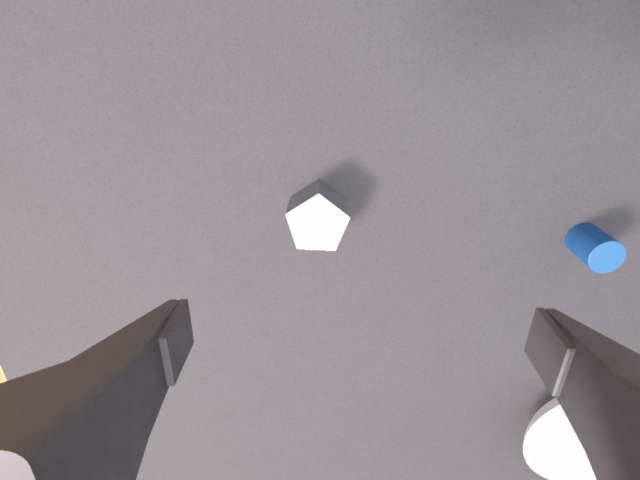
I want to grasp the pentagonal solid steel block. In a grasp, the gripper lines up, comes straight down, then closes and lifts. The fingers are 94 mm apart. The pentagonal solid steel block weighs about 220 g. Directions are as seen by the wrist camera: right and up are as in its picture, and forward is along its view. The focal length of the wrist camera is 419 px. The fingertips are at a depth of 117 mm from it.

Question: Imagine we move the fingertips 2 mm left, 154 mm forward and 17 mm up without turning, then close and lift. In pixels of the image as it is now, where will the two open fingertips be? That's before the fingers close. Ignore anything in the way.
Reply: (260, 248) and (406, 251)

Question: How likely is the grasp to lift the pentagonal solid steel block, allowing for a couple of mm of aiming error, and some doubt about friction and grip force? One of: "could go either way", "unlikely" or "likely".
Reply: unlikely

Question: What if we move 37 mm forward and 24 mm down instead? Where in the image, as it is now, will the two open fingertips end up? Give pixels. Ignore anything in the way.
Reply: (222, 367) and (478, 374)

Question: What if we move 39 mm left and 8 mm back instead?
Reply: (30, 326) and (392, 335)
